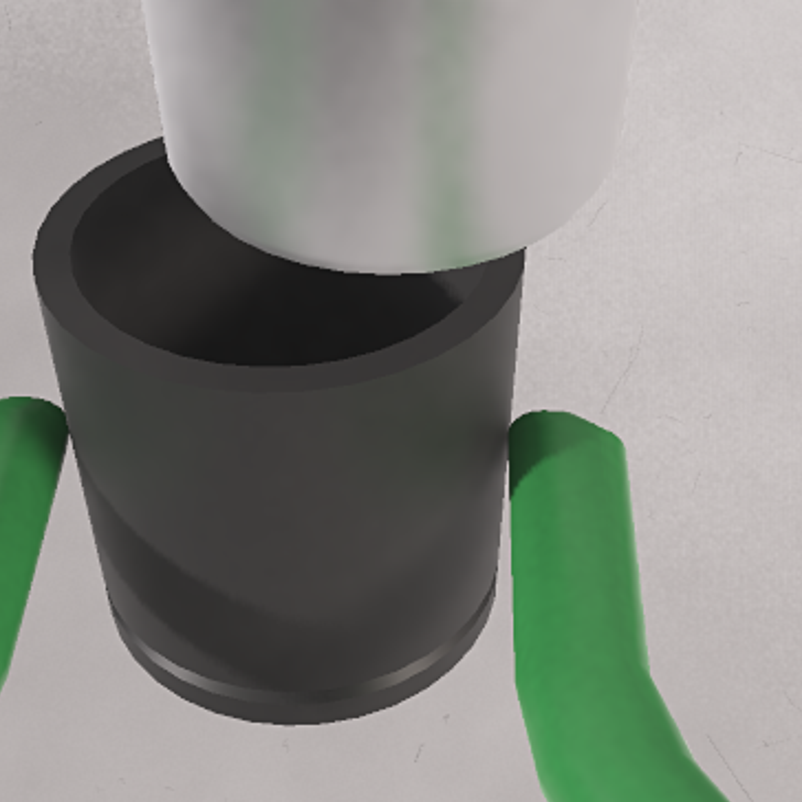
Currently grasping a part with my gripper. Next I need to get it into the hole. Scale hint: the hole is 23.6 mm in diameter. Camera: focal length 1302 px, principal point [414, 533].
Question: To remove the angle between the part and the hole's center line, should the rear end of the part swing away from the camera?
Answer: Yes
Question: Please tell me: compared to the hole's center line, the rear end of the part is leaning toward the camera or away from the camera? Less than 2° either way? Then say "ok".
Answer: Toward
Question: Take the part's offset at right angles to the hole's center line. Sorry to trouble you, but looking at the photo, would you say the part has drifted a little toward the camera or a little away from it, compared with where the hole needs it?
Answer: toward
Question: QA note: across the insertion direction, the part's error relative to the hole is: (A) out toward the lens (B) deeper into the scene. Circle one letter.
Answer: A
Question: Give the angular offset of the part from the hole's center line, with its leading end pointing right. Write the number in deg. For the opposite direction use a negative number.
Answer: 1
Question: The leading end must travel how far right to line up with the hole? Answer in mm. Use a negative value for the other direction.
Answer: -6.1
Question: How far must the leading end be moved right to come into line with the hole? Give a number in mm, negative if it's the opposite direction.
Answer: -6.1
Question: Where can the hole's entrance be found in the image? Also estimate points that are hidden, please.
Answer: [282, 236]
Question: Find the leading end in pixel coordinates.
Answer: [393, 142]
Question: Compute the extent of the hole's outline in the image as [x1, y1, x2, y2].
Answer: [70, 132, 488, 366]
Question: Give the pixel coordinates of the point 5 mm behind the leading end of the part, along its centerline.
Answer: [391, 50]
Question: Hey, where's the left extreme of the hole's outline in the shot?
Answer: [71, 241]
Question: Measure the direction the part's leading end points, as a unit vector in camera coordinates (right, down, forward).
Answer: [0.00, 0.66, 0.75]
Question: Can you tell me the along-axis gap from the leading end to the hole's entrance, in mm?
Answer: 7.4 mm
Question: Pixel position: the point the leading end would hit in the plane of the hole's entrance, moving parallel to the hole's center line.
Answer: [392, 264]
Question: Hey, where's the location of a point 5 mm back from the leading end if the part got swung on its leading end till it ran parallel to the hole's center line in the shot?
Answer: [393, 47]
